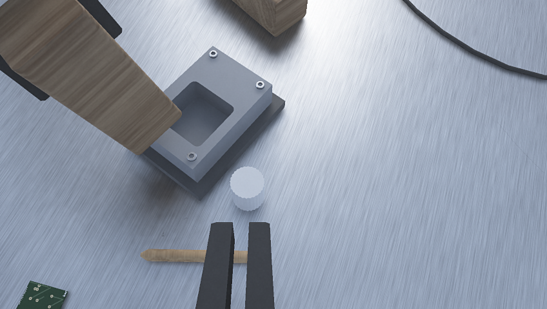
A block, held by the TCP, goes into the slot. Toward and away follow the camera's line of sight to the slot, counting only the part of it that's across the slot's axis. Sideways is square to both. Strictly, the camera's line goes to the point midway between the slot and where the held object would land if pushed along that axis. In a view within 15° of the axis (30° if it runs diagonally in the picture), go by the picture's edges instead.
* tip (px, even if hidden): (144, 117)
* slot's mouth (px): (195, 112)
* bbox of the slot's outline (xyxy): [154, 79, 236, 148]
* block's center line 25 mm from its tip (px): (120, 96)
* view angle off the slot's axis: 32 degrees
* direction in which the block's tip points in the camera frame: [0.22, 0.36, 0.91]
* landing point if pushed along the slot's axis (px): (151, 131)
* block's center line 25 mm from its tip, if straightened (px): (132, 92)

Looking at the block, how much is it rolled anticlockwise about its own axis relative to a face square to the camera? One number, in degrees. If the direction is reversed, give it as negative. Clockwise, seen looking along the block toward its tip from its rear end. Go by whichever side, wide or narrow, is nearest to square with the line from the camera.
-5

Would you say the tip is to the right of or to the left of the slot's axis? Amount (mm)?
28.5 mm left

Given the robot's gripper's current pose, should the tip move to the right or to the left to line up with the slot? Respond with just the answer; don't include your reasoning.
right

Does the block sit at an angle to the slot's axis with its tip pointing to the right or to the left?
right

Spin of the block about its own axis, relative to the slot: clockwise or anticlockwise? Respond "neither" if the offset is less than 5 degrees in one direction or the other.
clockwise
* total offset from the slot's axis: 28.6 mm
